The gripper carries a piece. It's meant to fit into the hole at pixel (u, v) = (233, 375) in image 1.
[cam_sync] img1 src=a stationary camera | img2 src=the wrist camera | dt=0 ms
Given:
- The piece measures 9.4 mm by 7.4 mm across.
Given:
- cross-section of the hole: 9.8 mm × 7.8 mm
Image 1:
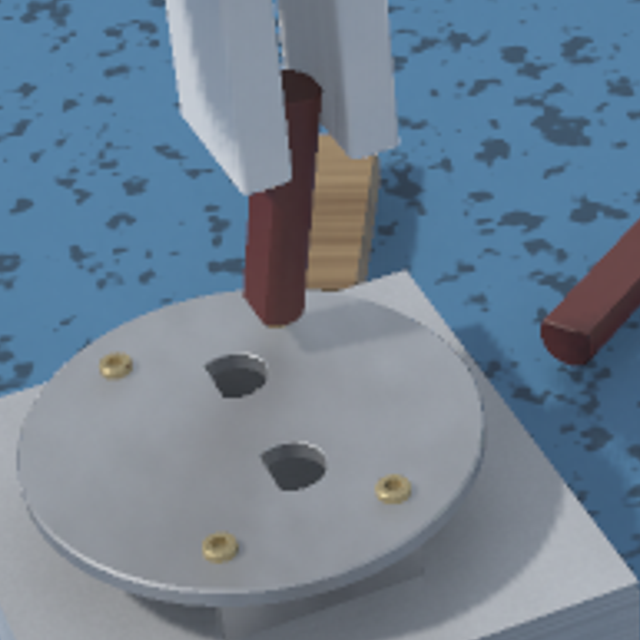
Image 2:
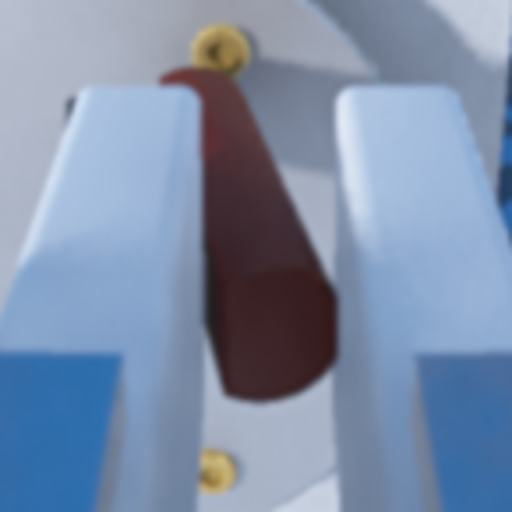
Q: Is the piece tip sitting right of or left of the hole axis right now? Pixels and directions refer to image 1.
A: right

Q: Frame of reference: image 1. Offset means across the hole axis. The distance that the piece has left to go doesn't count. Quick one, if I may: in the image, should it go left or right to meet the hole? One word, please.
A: left

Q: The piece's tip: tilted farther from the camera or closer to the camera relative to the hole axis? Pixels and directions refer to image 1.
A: closer

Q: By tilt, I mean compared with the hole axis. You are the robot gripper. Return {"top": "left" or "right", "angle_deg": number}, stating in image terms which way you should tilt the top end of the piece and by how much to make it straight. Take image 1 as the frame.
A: {"top": "left", "angle_deg": 9.5}

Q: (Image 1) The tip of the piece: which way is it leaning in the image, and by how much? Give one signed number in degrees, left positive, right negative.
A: 9.5°

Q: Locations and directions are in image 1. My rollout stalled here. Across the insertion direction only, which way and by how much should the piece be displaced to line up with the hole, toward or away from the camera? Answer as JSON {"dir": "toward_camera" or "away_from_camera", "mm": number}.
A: {"dir": "toward_camera", "mm": 7.0}

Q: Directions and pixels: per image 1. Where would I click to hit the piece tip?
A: (270, 308)

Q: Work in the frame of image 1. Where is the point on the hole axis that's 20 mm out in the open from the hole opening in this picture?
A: (217, 260)

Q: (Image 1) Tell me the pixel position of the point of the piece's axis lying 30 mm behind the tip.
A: (284, 122)

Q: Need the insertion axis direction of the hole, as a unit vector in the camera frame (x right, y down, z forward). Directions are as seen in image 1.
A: [0.07, 0.77, 0.63]

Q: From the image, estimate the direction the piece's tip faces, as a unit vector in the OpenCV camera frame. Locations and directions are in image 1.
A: [-0.08, 0.82, 0.57]

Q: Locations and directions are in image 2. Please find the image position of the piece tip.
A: (191, 119)

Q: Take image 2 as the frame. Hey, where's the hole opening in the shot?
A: (100, 146)

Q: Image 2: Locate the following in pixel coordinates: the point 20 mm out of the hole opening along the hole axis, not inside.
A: (70, 250)

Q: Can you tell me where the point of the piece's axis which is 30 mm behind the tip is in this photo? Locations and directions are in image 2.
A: (252, 293)

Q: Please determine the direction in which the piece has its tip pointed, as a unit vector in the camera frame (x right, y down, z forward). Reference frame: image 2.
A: [-0.17, -0.25, 0.95]

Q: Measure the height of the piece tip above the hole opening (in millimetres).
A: 5.4 mm

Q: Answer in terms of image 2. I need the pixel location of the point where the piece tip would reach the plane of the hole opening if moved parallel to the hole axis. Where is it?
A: (195, 96)

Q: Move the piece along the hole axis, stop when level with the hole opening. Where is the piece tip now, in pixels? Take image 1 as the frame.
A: (274, 339)
